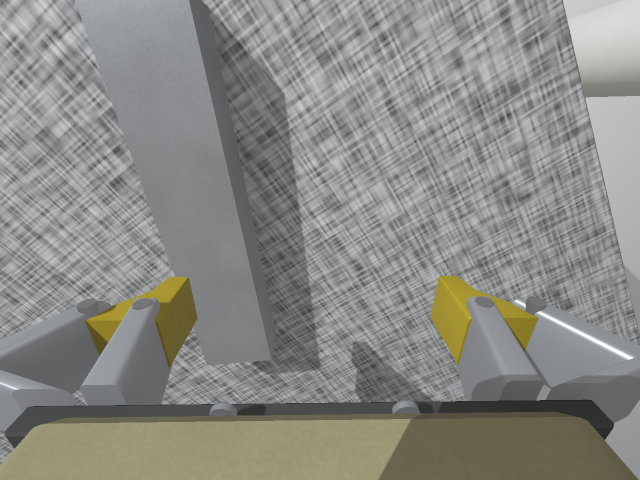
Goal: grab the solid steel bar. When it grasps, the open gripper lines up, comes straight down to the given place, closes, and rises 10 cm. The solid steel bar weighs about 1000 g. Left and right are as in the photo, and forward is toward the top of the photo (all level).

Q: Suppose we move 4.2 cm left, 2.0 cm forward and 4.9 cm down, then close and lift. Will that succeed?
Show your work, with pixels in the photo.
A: Open fingertips: [136, 202] and [316, 202]
Their height above the table: 0.7 cm
Way in: clear.
The fingers overlap it by 1.5 cm from their tips.
Width at the pads: 3.6 cm
Once gripped, the pads press on it head-on.
Weight: about 1000 g
Center of mass: [207, 219], 0.7 cm horizontally from the middle of where it's gripped
The pads can hold that.
Answer: Yes.

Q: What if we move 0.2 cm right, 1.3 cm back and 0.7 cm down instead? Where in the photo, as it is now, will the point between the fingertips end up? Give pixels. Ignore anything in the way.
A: [321, 315]

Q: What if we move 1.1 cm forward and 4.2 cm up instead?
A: [314, 374]

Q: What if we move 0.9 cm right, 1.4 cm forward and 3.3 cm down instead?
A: [334, 227]

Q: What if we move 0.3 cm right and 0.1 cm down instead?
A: [323, 296]

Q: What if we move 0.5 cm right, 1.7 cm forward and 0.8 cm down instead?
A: [328, 245]

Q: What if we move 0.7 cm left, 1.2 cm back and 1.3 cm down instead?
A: [298, 302]

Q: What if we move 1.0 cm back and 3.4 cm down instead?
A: [314, 272]
